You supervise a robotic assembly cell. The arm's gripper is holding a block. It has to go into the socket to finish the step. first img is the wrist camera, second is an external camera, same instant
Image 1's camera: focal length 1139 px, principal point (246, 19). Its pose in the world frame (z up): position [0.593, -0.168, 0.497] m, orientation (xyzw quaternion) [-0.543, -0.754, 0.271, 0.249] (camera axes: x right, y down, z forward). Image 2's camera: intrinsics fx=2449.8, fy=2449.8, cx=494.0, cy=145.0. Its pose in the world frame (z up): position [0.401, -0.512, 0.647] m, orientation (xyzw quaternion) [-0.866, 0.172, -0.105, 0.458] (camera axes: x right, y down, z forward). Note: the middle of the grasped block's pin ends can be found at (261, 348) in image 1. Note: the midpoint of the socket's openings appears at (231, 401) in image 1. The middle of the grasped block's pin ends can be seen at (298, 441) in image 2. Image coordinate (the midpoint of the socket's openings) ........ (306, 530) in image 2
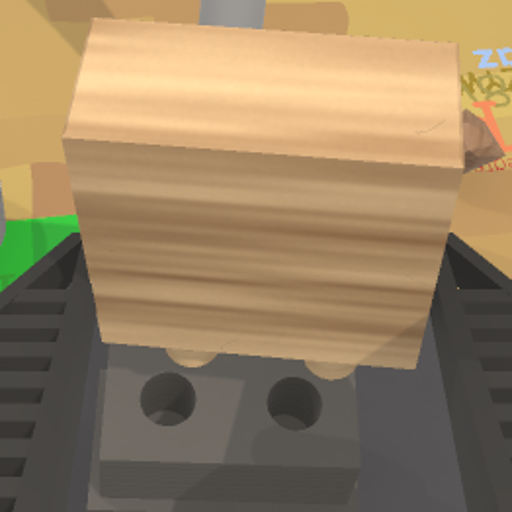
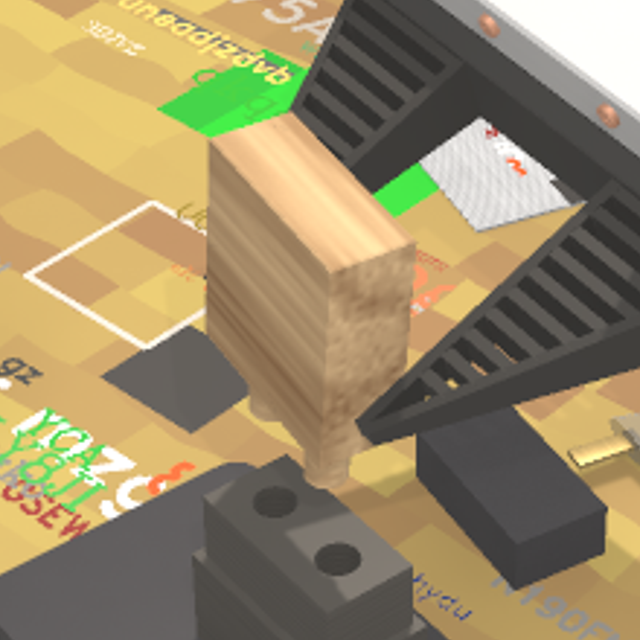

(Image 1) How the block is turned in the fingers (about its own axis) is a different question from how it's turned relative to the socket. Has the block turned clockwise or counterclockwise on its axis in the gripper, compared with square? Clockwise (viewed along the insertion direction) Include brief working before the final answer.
Across its bottom, its midline runs from (165, 339) to (358, 356)
Square in the fingers, that would run from (164, 348) to (358, 348)
So it's rolled about 5° clockwise
Answer: clockwise
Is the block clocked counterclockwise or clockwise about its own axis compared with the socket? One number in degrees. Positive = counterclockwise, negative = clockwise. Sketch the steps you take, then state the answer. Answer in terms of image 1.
Across its bottom, its midline runs from (165, 339) to (358, 356)
Matched to the socket, that would run from (164, 348) to (358, 348)
So it's rolled about 5° clockwise
Answer: -5
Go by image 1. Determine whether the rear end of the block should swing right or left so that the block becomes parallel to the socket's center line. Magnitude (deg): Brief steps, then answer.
Bottom at (261, 348)
50 mm back along its center line: (265, 148)
If it were straight, that would be at (301, 145)
The difference has a component of 34.2 px left
At about 8.66 px/mm, that's 34.2 / 8.66 = 3.9 mm
Its rear end leans asin(3.9 / 50) = 4° that way, so its bottom points right
Answer: right, 4°
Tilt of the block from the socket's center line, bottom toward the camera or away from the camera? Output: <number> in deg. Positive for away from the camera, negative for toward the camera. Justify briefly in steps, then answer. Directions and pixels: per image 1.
If it were straight, the block would be seen about 27° from end-on
It's seen about 26° from end-on
Its rear end leans 27 - 26 = 1° toward the camera, so its bottom points away from the camera
Answer: 1
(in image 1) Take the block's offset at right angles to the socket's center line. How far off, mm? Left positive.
-3.1 mm
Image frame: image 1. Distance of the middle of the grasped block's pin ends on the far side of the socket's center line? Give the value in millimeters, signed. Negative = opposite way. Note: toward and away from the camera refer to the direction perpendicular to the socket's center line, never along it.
-0.3
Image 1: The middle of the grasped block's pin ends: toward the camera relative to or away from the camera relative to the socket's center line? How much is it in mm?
toward, 0.3 mm
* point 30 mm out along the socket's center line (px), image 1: (246, 308)
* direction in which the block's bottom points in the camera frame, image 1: [0.00, 0.67, 0.74]
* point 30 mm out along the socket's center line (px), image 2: (303, 410)
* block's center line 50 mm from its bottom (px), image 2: (308, 237)
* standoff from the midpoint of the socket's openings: 19.9 mm
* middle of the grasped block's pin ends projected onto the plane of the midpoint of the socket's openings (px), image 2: (300, 520)
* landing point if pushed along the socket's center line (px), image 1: (250, 406)
